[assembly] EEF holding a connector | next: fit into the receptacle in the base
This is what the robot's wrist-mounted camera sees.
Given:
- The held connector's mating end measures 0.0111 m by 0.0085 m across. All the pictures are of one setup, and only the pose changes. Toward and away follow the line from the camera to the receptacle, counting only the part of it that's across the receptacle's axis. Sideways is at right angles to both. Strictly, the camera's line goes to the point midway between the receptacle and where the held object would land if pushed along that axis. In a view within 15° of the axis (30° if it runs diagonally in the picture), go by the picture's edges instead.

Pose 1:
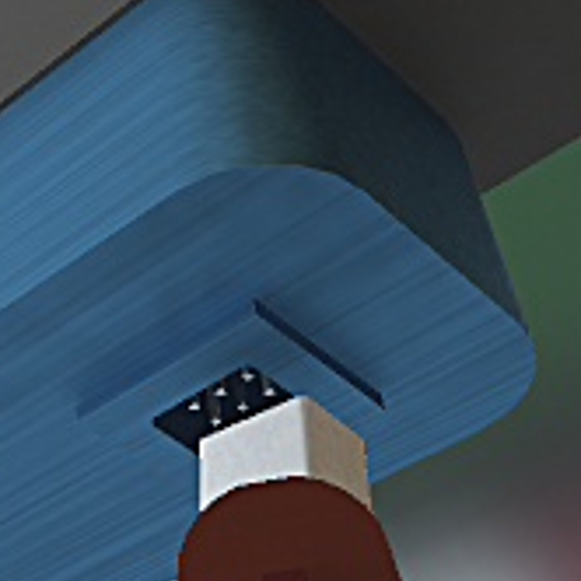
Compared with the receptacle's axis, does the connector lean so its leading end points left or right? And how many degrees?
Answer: 5° right
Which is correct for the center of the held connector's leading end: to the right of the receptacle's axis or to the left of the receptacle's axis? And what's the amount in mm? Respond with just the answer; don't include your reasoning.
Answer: 3.9 mm right
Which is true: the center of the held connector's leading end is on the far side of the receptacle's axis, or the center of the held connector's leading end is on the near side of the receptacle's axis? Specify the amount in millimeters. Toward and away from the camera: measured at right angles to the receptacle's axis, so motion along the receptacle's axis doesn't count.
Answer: 2.5 mm to the near side
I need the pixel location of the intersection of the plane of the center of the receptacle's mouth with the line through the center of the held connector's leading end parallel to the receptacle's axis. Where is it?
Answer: (272, 392)
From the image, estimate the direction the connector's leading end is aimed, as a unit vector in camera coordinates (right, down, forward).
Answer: [0.10, -0.70, 0.71]

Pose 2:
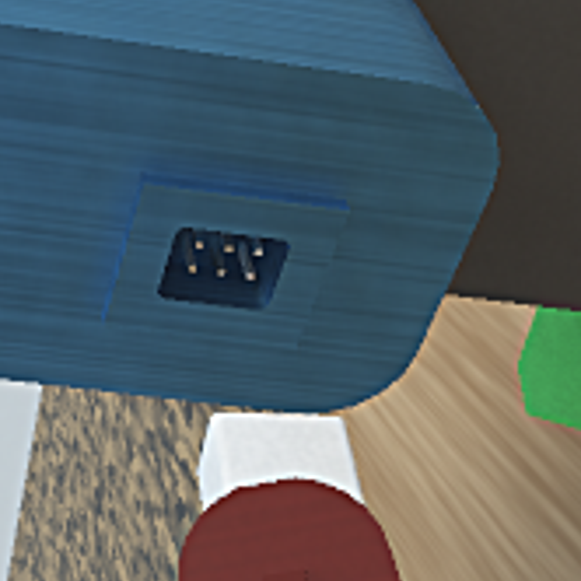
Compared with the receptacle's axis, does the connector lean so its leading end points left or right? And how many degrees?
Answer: 3° right
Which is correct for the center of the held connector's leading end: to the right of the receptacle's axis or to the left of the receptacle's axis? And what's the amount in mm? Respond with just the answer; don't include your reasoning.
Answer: 0.2 mm left
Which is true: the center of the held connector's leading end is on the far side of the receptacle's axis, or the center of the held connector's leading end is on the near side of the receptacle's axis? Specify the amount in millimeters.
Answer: 0.1 mm to the near side
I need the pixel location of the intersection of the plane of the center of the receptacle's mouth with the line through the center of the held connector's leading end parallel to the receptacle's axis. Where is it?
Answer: (221, 269)
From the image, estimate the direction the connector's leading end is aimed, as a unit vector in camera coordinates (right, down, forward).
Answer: [0.01, -0.65, 0.76]

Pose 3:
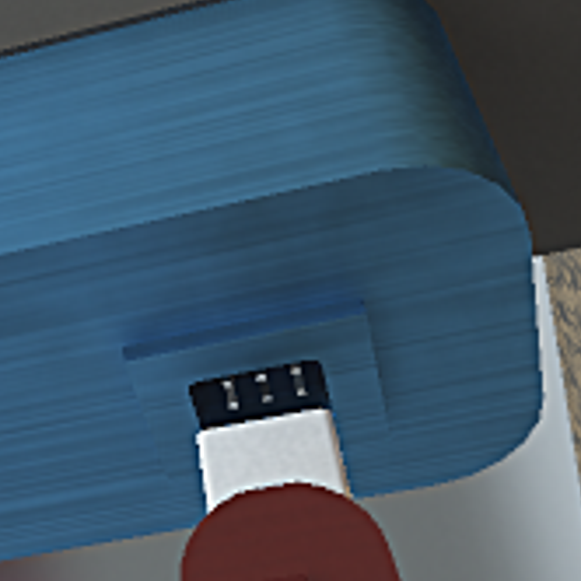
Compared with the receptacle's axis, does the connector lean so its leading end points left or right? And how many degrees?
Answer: 0°
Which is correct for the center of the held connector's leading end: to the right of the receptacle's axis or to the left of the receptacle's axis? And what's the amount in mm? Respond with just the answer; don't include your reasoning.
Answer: 0.0 mm
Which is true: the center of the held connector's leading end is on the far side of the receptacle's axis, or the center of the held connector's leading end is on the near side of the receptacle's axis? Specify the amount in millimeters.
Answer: 0.0 mm
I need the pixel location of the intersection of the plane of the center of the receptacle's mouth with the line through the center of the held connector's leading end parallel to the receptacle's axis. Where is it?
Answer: (261, 402)
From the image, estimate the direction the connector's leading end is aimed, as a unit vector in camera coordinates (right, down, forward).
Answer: [0.01, -0.65, 0.76]

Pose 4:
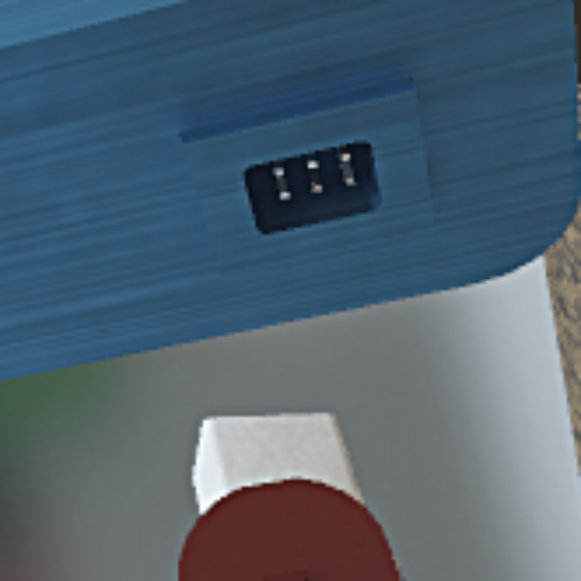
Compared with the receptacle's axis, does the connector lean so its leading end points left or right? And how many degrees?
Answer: 4° left
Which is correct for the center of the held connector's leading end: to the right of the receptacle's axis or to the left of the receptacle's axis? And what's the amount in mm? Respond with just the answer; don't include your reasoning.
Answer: 9.1 mm left
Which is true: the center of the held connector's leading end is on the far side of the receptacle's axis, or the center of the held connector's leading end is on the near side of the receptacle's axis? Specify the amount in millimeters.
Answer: 7.7 mm to the far side
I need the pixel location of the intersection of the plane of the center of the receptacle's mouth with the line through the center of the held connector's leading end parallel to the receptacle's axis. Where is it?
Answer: (227, 267)
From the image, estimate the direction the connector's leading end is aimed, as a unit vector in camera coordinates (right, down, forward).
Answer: [-0.05, -0.64, 0.77]

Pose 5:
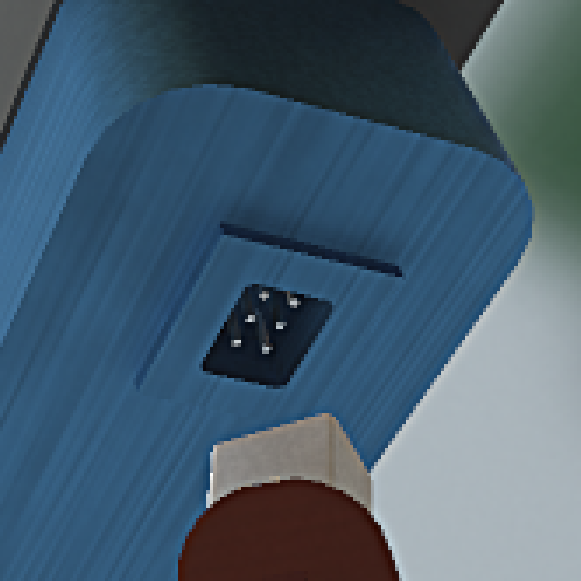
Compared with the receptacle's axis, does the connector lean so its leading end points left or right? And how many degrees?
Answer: 12° right
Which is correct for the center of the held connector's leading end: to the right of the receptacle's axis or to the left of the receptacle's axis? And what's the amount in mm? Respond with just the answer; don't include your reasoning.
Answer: 0.9 mm left
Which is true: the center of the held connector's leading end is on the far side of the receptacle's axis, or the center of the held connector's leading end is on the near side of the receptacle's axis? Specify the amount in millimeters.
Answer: 1.3 mm to the far side
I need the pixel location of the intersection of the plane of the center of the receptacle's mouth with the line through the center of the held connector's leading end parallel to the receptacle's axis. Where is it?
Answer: (260, 349)
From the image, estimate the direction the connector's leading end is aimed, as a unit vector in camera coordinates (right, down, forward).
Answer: [0.21, -0.54, 0.82]

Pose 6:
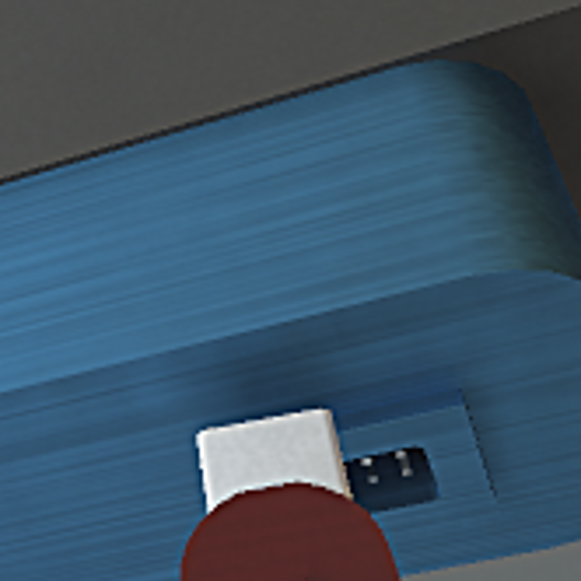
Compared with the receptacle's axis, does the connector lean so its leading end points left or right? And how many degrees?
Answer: 2° left
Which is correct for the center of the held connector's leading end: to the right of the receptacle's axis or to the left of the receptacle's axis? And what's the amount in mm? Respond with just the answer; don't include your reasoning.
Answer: 7.5 mm left
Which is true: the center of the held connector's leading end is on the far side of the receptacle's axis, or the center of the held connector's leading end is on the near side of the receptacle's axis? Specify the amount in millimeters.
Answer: 11.4 mm to the near side
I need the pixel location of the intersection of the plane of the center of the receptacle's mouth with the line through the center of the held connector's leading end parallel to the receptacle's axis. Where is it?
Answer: (266, 423)
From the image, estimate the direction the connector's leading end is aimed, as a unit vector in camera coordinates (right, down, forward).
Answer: [0.01, -0.65, 0.76]

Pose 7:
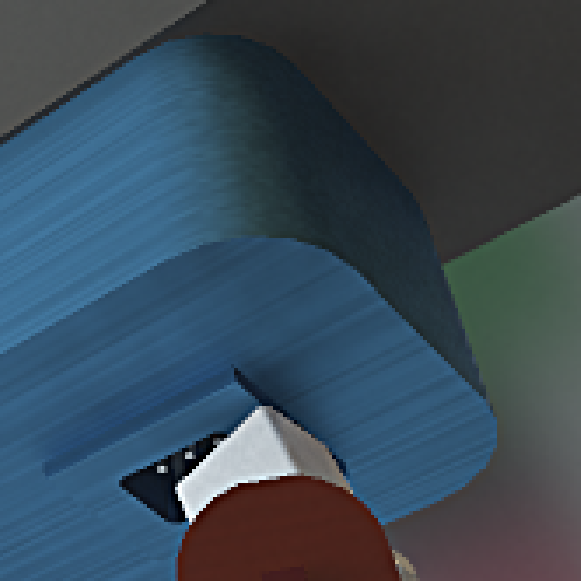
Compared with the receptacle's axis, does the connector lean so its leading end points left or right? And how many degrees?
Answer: 11° left
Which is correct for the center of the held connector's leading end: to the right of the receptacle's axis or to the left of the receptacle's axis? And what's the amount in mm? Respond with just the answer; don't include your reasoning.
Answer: 4.7 mm right
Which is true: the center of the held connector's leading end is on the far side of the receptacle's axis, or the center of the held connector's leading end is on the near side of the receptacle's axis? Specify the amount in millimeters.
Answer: 3.3 mm to the near side
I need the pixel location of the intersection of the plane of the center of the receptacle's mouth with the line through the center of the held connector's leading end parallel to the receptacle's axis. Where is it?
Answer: (248, 450)
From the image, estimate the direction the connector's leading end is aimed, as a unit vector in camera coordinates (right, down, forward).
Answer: [-0.13, -0.44, 0.89]

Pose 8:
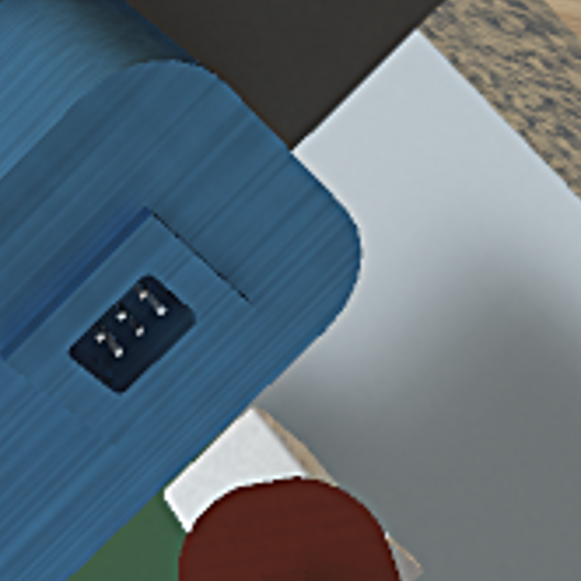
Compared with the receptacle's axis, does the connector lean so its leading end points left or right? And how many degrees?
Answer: 0°
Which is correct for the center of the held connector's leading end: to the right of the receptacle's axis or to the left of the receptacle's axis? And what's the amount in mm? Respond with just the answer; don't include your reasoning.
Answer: 0.1 mm right
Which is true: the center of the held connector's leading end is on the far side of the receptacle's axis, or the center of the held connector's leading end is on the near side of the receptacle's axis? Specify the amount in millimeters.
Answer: 0.1 mm to the near side
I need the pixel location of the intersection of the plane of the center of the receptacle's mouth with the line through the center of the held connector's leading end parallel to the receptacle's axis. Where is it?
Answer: (133, 334)
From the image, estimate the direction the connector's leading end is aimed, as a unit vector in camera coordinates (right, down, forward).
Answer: [-0.28, -0.41, 0.87]
